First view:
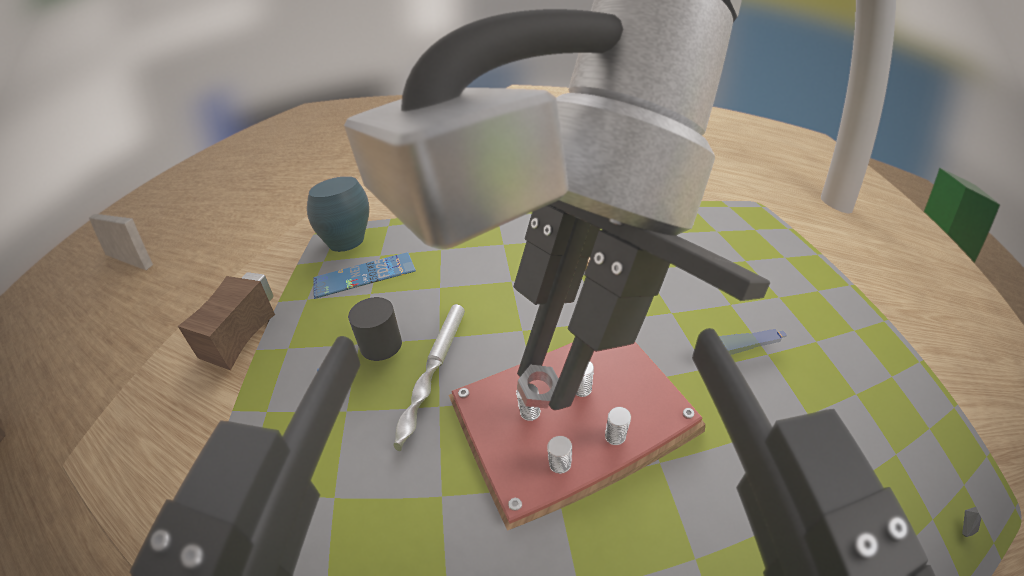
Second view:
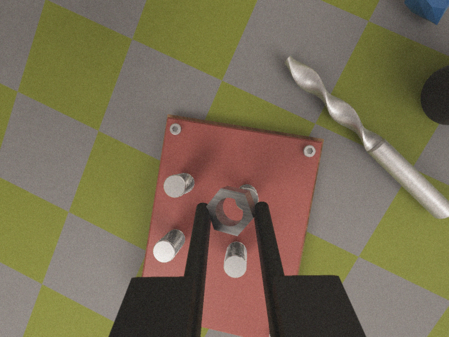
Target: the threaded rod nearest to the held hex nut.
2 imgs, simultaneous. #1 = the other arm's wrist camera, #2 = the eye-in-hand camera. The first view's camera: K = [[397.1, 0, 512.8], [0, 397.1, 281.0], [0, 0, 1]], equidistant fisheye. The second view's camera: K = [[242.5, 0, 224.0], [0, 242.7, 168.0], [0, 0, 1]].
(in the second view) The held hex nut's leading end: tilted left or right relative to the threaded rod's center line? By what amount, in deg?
right, 13°

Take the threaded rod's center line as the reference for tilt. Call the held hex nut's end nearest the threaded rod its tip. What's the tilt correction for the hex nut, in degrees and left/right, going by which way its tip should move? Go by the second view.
13° left

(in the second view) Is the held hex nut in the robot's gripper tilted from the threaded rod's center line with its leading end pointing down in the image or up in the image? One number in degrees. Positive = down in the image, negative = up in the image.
-1

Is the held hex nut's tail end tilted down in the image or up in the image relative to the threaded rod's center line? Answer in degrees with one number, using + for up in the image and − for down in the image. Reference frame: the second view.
-1

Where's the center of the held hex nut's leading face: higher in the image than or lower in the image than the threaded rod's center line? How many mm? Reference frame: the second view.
lower, 3 mm

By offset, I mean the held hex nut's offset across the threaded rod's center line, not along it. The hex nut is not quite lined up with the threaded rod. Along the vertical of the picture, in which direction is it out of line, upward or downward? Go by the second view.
Downward
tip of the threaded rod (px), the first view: (527, 391)
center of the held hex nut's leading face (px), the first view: (538, 390)
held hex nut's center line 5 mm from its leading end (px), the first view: (539, 386)
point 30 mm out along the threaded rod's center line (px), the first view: (521, 347)
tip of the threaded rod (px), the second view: (246, 199)
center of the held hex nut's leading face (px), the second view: (235, 207)
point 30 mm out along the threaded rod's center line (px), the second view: (246, 215)
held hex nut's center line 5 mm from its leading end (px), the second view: (231, 210)
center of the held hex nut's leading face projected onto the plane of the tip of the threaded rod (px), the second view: (235, 206)
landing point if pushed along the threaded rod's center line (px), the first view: (538, 394)

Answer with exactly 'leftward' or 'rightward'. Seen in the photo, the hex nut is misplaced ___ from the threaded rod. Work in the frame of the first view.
rightward

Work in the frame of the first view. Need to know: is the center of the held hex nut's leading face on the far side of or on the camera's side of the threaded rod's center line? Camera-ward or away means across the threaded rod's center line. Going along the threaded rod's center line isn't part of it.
camera's side
